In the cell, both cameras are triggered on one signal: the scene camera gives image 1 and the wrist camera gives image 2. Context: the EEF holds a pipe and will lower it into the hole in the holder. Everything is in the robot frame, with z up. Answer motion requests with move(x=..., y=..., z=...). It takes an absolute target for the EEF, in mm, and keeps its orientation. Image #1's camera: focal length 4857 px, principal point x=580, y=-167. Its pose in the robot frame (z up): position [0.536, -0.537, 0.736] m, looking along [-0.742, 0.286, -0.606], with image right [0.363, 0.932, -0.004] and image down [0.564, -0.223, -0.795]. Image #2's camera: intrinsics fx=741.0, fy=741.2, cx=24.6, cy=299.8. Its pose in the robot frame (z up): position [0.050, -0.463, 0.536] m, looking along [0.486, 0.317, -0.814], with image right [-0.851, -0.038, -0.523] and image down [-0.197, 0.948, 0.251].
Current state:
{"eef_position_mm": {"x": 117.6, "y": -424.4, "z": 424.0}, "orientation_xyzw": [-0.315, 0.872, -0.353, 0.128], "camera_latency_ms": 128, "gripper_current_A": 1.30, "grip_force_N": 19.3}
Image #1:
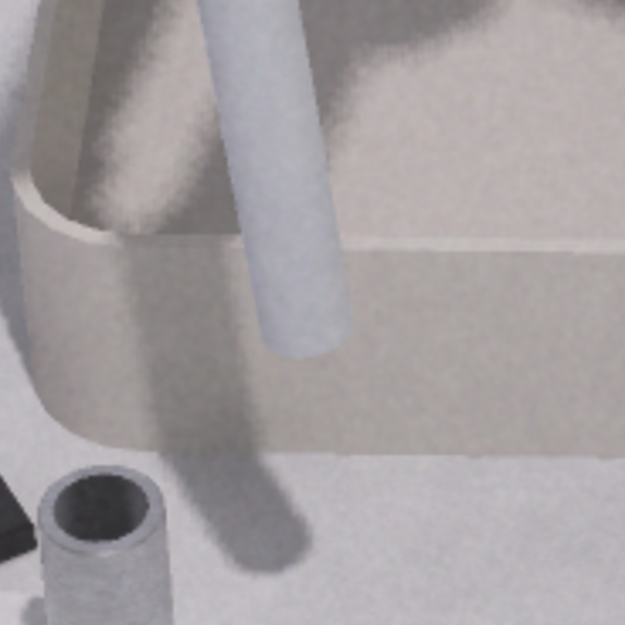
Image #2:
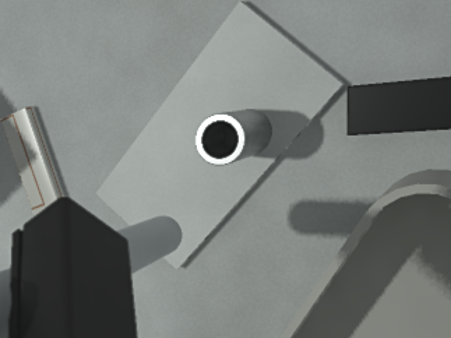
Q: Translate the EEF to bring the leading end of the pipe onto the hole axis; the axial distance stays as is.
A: move(x=112.1, y=-450.4, z=424.0)
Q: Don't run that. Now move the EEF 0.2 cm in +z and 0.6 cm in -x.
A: move(x=111.6, y=-424.4, z=426.0)
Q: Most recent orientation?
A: [-0.315, 0.872, -0.353, 0.128]
